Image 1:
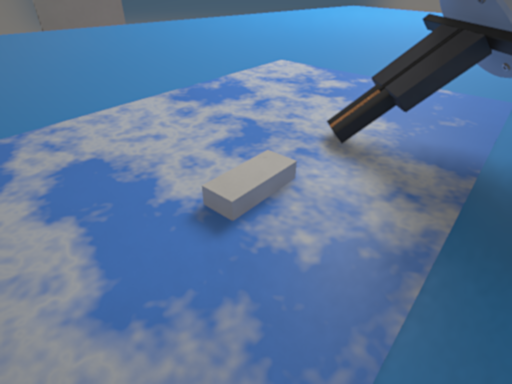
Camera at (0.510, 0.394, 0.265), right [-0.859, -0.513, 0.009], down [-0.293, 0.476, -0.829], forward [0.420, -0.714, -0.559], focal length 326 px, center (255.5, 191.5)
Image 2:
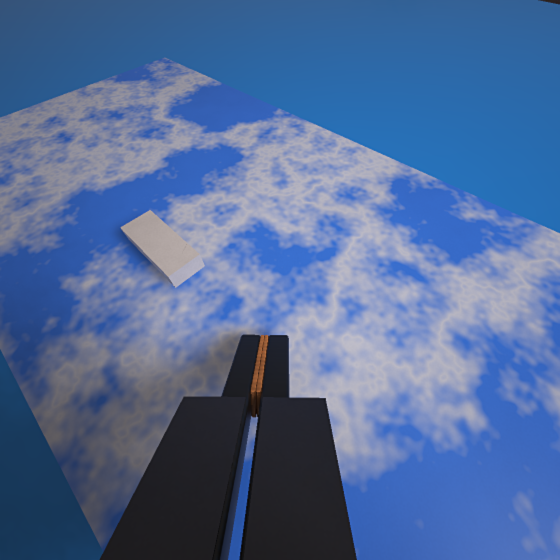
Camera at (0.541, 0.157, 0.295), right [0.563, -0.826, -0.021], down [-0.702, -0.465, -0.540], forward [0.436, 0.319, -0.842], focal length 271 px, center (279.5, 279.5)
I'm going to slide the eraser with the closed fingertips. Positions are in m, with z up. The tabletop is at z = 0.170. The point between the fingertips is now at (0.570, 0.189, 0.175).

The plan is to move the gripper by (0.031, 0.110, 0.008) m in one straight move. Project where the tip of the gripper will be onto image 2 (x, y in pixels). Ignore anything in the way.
(148, 202)

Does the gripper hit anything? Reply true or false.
true

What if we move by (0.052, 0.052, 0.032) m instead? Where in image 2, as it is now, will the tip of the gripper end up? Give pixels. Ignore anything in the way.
(237, 183)
